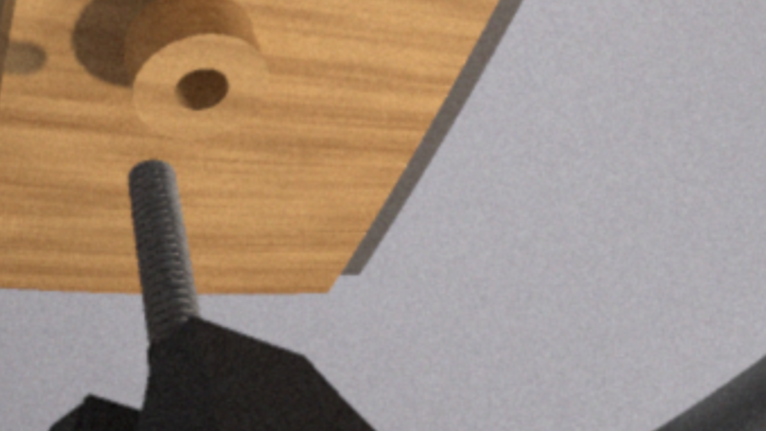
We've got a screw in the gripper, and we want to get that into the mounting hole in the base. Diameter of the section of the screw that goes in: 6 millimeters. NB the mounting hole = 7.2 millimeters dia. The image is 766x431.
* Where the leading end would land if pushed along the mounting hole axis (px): (140, 120)
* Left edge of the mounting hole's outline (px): (174, 96)
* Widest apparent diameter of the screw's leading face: 47 px
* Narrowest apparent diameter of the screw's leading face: 32 px
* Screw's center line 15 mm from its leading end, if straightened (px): (171, 273)
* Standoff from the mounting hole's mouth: 10 mm

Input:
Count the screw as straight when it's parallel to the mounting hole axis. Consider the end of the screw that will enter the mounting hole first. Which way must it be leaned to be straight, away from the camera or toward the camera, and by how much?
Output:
Toward the camera, 2°

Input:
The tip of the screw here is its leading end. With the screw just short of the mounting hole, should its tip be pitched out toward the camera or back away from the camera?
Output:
Out toward the camera
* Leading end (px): (151, 174)
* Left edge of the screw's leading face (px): (128, 179)

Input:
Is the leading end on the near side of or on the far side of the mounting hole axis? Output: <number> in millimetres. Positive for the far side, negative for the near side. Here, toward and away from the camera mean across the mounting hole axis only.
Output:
3

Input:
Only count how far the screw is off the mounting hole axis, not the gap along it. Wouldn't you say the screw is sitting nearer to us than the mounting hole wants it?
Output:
No
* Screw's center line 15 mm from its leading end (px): (165, 272)
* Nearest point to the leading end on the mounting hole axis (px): (217, 143)
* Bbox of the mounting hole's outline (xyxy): [174, 68, 228, 110]
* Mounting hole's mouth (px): (201, 89)
